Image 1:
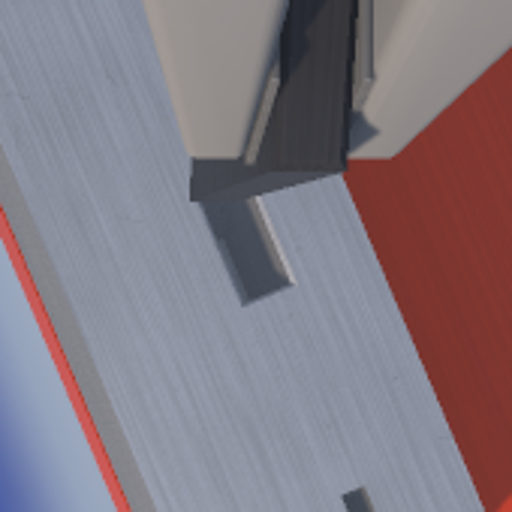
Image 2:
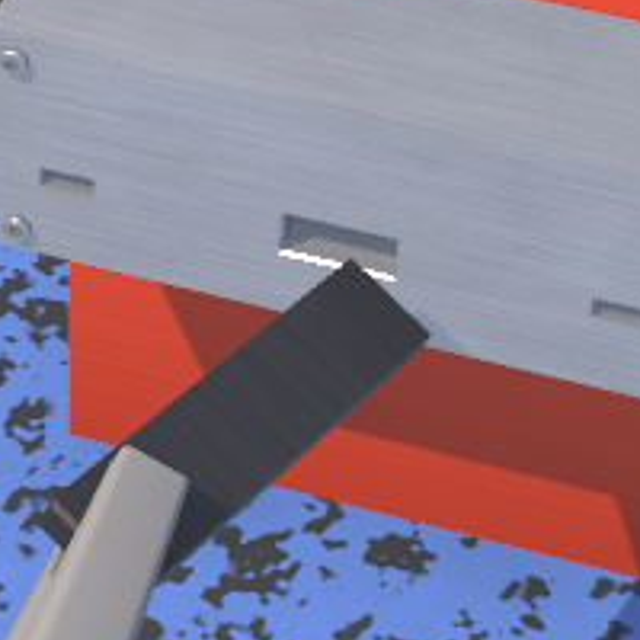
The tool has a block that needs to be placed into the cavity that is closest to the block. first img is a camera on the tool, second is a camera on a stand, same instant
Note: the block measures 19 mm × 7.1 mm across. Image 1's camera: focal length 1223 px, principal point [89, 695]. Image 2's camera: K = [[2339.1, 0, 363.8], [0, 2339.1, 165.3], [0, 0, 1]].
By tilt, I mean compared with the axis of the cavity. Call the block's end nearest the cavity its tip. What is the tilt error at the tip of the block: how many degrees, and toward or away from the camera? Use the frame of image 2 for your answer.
3° away from the camera
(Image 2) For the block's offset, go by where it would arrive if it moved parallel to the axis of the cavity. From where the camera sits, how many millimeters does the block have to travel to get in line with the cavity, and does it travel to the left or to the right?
11 mm, to the left
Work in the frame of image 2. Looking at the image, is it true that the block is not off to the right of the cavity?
No
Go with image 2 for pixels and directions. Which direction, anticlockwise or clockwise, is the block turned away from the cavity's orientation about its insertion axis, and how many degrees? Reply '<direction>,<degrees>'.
clockwise,23
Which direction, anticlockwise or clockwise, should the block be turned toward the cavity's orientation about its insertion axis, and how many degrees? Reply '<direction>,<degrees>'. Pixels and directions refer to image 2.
anticlockwise,23
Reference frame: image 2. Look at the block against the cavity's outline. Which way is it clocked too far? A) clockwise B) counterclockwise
A
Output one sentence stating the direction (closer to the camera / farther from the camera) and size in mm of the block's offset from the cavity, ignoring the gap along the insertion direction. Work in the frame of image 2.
The block is 4 mm closer to the camera.
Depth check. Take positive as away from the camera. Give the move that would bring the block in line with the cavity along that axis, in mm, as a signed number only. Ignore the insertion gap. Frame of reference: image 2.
+4
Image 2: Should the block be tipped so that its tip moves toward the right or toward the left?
Its tip should move toward the left.
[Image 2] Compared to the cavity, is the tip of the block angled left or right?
Right.
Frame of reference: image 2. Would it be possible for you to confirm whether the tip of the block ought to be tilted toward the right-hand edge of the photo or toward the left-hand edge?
It ought to be tilted toward the left-hand edge.
